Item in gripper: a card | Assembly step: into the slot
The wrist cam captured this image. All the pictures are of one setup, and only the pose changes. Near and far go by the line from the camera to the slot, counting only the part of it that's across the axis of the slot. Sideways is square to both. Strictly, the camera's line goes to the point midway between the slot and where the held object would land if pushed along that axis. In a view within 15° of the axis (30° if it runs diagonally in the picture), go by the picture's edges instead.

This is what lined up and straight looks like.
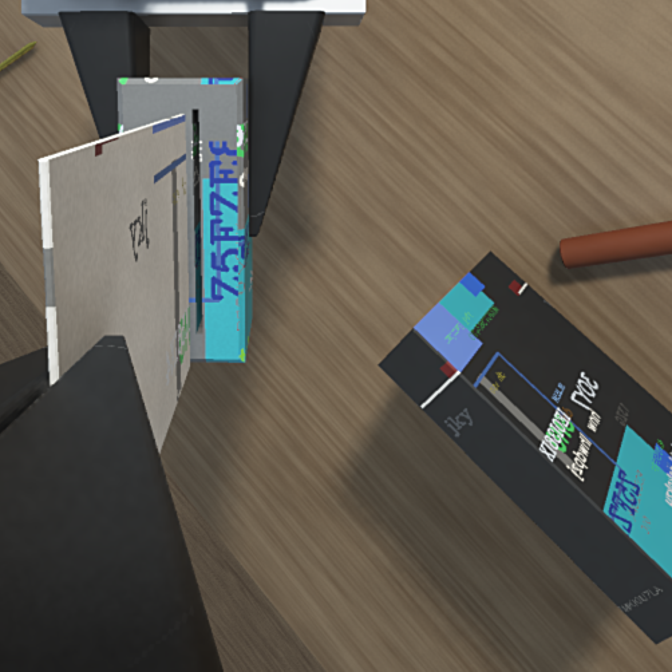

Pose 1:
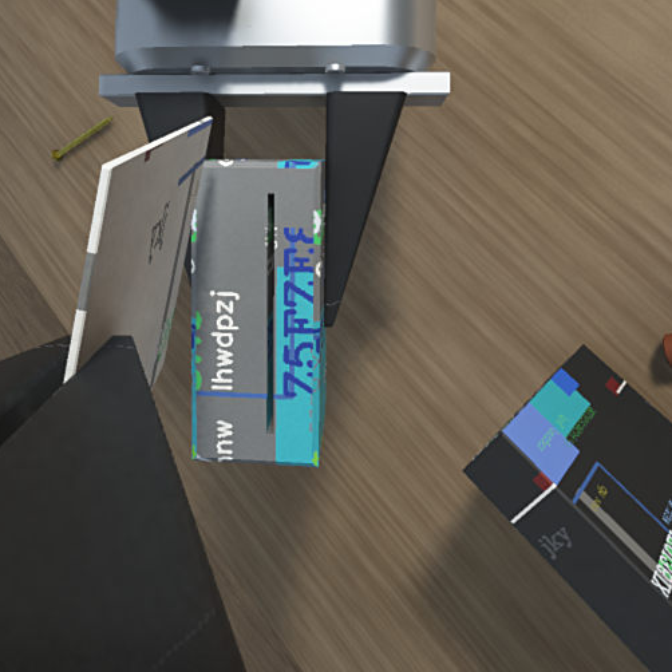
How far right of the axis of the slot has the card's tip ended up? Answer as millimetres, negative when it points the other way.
-16.7
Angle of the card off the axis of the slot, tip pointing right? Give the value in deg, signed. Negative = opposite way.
-5.4
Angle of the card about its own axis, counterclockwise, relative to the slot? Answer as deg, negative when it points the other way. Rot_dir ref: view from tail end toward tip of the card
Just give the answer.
-12.1
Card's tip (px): (185,242)
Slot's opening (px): (270,314)
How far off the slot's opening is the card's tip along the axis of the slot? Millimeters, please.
Unclear when looking along the axis: about 4 to 22 mm. A look from the side would settle it.

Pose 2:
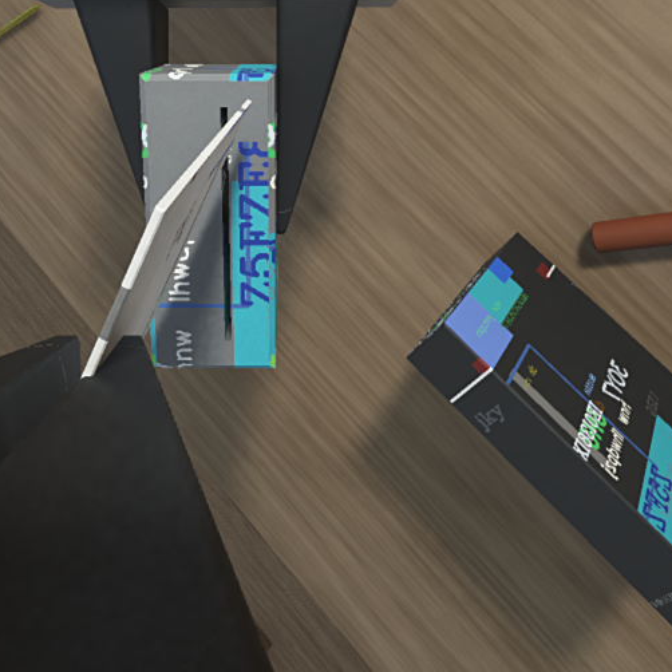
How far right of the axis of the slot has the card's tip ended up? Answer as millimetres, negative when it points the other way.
-6.8
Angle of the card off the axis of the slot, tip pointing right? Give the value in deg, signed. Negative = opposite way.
1.9
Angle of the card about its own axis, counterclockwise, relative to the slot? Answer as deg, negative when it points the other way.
-24.9
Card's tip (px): (197,217)
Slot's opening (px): (226,228)
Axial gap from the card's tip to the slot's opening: 10.9 mm

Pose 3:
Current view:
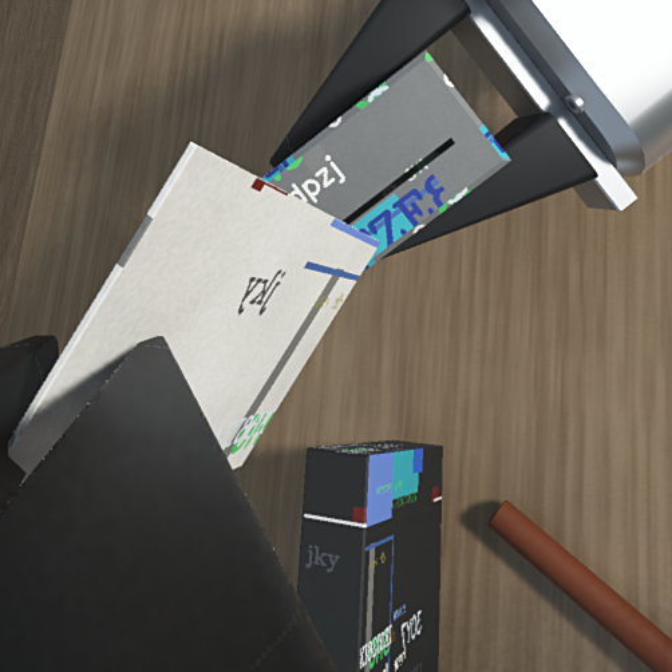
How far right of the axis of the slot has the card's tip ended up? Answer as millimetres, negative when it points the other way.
-8.2
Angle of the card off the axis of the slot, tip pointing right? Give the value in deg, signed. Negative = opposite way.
15.5
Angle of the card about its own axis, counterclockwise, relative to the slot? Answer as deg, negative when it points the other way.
21.2
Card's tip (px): (309,353)
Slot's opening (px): (349,219)
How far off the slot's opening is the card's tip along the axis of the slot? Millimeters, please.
Unclear when looking along the axis: about 3 to 20 mm. A look from the side would settle it.

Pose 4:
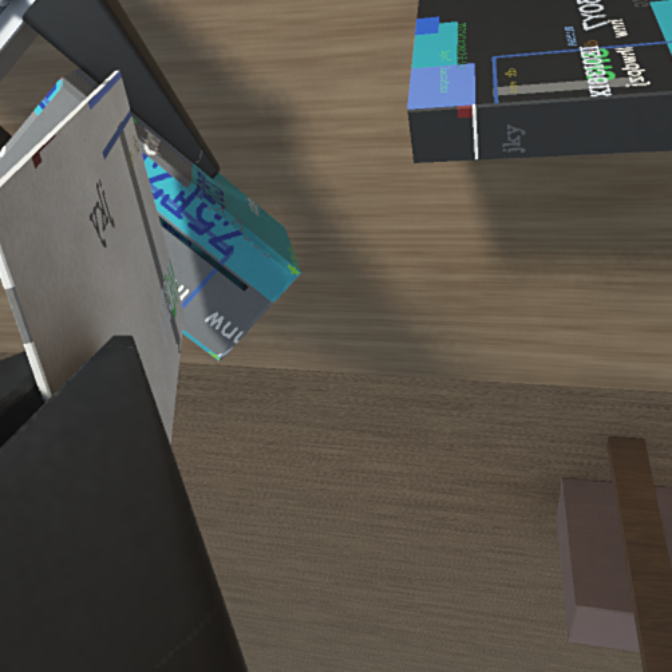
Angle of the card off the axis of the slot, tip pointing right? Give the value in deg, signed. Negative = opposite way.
0.5
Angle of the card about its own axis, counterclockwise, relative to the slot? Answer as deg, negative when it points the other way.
-36.6
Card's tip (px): (151,198)
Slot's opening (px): (154,216)
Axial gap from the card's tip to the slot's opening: 10.3 mm

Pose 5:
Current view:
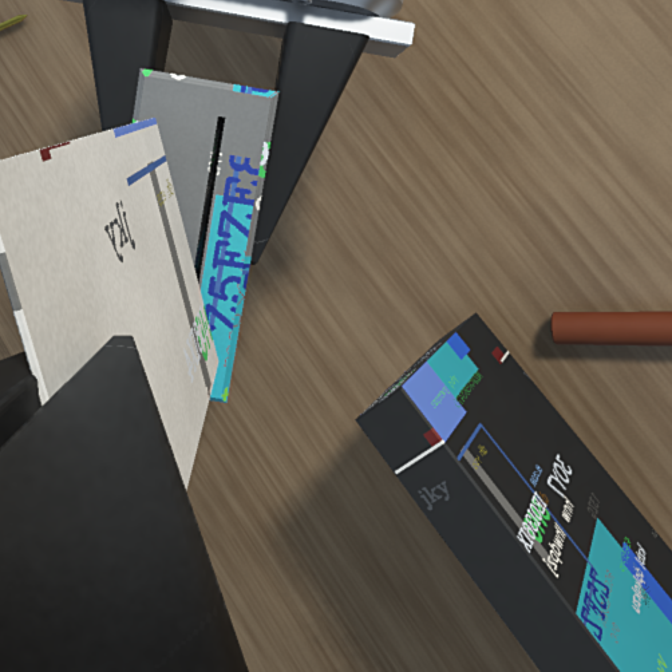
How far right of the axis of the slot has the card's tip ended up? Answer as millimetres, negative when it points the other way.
-3.2
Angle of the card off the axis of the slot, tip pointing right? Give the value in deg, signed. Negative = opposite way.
2.8
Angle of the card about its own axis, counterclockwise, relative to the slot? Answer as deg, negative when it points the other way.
22.9
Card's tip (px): (185,242)
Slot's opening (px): (201,243)
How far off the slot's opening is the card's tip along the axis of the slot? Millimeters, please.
Unclear when looking along the axis: about 0 to 12 mm. A look from the side would settle it.

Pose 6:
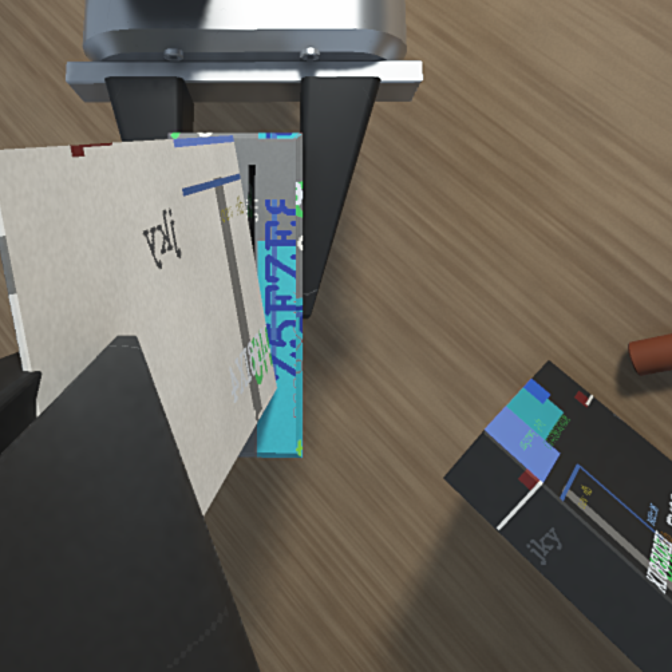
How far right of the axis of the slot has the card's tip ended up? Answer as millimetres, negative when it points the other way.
0.6
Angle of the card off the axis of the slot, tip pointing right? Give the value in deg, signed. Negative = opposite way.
10.8
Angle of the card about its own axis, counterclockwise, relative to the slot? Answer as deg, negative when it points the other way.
9.0
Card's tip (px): (253,263)
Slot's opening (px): (251,291)
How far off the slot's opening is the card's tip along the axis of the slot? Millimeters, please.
Unclear when looking along the axis: about 0 to 14 mm. A look from the side would settle it.

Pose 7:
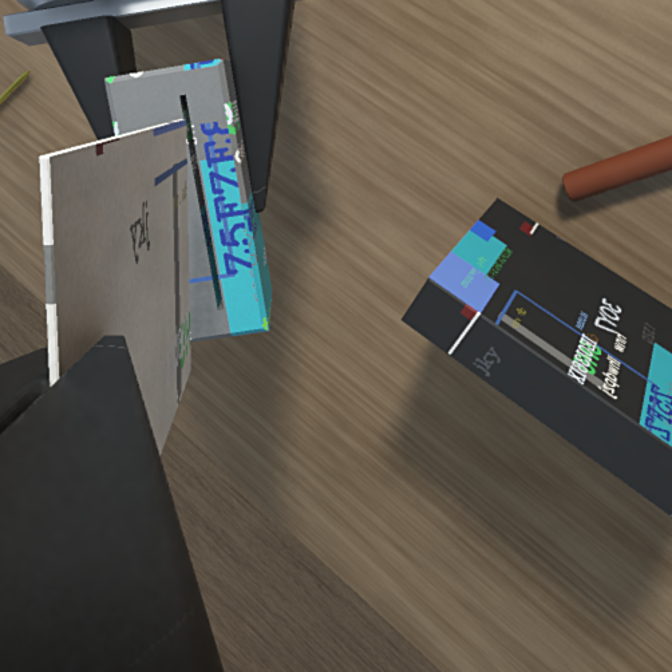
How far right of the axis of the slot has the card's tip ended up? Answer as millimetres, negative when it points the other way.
-0.1
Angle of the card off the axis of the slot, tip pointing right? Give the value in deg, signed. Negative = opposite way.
0.1
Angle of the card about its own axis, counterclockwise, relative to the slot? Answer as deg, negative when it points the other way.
-9.1
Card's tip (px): (186,247)
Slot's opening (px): (202,204)
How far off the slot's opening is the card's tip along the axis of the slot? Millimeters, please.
Unclear when looking along the axis: about 20 to 39 mm. A look from the side would settle it.
